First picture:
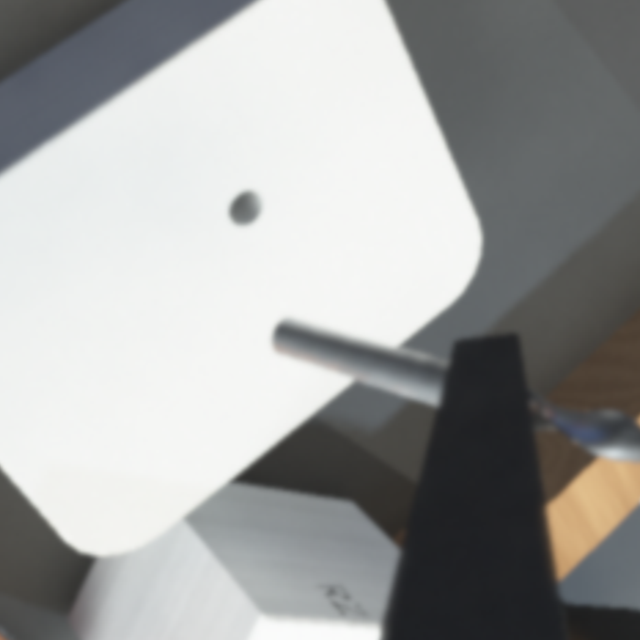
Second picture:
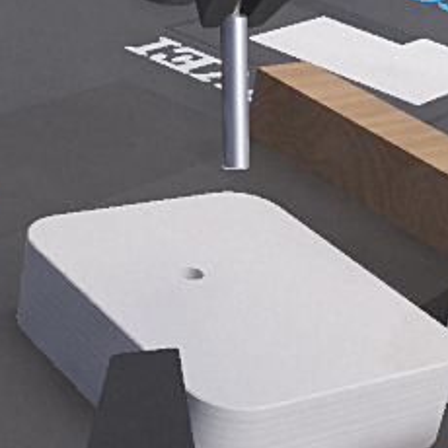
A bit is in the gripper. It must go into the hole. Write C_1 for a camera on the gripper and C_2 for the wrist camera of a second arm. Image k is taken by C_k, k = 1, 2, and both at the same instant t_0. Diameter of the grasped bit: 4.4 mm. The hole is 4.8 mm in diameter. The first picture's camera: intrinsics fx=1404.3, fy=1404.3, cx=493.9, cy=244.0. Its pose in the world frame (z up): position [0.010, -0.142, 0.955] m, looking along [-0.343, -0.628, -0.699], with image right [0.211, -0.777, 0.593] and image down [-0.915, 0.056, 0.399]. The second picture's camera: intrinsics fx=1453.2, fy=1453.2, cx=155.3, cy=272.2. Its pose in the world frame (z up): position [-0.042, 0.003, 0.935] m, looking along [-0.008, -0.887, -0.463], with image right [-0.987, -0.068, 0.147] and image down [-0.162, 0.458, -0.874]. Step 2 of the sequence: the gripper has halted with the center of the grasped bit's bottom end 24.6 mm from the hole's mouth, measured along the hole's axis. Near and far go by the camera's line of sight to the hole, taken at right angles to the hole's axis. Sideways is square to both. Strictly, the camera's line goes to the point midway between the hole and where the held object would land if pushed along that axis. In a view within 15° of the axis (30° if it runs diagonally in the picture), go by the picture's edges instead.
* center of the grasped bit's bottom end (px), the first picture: (282, 334)
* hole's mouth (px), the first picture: (246, 208)
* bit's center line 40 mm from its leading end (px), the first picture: (610, 434)
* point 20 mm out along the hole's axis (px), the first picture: (331, 277)
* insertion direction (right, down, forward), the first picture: [-0.59, -0.40, 0.70]
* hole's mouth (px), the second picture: (190, 273)
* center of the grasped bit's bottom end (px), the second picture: (235, 168)
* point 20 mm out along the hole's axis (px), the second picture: (209, 170)
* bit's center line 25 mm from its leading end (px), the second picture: (233, 13)
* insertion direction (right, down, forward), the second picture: [-0.15, 0.87, 0.46]
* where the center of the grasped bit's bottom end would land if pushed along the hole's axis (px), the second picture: (211, 298)
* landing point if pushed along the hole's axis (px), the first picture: (179, 241)
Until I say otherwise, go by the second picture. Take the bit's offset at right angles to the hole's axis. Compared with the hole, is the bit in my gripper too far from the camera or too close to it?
It's too close to the camera.
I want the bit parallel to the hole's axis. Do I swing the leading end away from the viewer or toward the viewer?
away
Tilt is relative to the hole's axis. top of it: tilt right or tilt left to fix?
right
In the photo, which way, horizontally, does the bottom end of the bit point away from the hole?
Right
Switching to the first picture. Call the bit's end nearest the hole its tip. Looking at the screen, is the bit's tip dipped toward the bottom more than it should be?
Yes
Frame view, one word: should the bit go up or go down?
up
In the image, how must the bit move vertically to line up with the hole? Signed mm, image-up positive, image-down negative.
+8.1 mm
